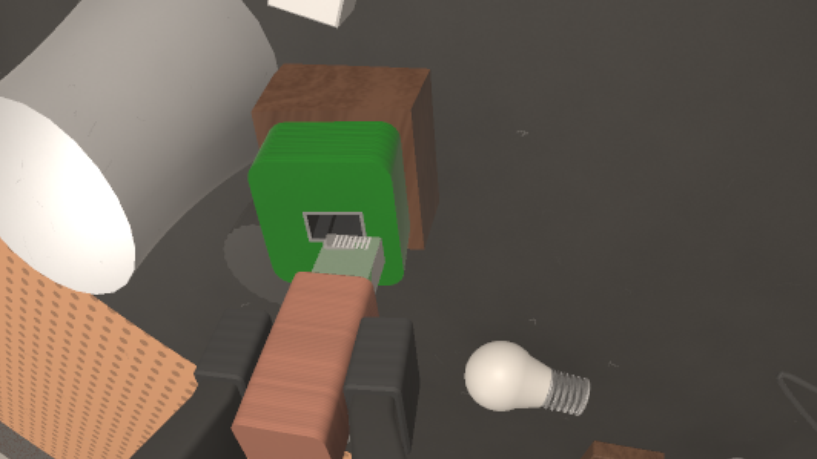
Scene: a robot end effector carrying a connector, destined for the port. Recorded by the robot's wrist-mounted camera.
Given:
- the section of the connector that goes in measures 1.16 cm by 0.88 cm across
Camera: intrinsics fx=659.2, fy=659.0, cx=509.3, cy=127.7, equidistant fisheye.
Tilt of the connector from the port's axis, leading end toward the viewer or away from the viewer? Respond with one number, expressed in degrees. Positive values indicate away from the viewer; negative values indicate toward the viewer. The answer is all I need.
-1.8
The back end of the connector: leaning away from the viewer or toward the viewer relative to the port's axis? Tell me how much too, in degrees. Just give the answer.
1.8 degrees away
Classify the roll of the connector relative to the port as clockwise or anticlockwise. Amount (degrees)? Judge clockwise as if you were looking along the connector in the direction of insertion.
0.0 degrees
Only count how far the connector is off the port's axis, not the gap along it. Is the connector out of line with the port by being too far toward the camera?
Yes
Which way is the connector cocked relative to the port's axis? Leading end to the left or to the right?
right
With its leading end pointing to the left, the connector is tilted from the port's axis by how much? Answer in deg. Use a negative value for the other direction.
-4.8
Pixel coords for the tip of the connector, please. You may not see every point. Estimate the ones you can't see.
(356, 246)
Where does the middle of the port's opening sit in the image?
(335, 227)
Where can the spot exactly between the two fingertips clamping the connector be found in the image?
(322, 348)
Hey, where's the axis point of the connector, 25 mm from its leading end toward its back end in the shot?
(324, 336)
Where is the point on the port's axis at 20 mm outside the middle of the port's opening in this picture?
(317, 290)
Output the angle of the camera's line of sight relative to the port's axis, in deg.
41.9
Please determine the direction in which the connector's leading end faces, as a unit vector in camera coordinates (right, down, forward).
[0.06, -0.52, 0.85]
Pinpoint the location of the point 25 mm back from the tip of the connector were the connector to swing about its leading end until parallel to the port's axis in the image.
(336, 337)
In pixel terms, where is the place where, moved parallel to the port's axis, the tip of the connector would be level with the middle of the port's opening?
(363, 217)
